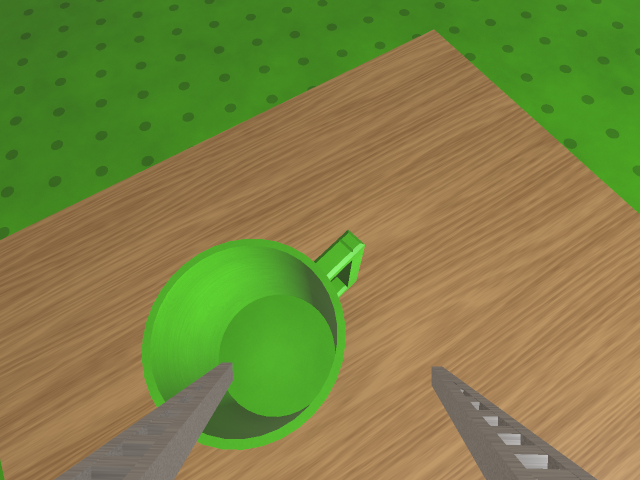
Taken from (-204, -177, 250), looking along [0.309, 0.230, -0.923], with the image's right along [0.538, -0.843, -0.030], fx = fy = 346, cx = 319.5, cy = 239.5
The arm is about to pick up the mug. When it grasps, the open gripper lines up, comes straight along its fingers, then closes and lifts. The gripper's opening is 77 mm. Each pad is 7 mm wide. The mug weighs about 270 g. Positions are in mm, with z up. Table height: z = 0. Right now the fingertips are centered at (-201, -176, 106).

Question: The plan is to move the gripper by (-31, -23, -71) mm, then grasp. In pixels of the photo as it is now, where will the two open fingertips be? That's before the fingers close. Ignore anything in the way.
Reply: (264, 452) and (409, 456)

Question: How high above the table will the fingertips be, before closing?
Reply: 35 mm

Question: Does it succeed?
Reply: No

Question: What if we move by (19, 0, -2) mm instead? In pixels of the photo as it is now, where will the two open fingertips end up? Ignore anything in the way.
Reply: (261, 331) and (450, 334)

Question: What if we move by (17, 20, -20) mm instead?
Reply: (231, 316) and (395, 319)

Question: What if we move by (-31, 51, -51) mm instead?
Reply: (146, 371) and (290, 374)

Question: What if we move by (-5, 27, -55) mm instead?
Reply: (215, 355) and (355, 357)
